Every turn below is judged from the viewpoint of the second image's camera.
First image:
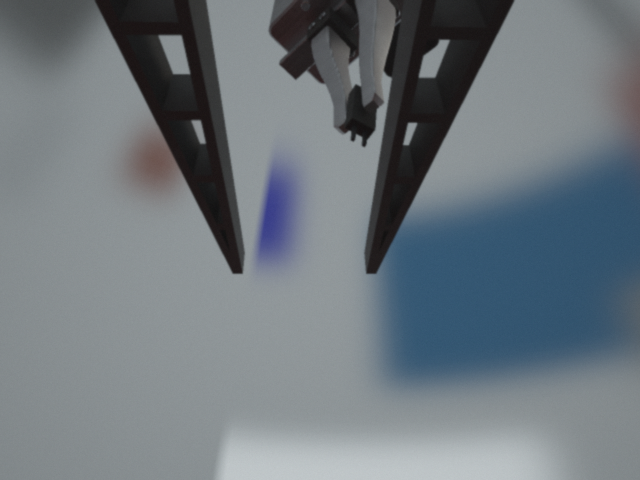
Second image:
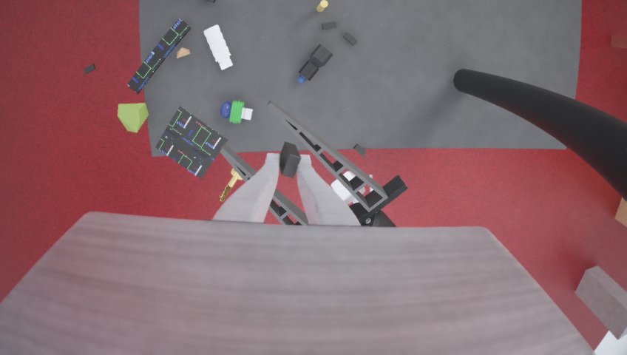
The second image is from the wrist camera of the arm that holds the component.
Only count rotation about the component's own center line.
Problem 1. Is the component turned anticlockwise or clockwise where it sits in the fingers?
Clockwise
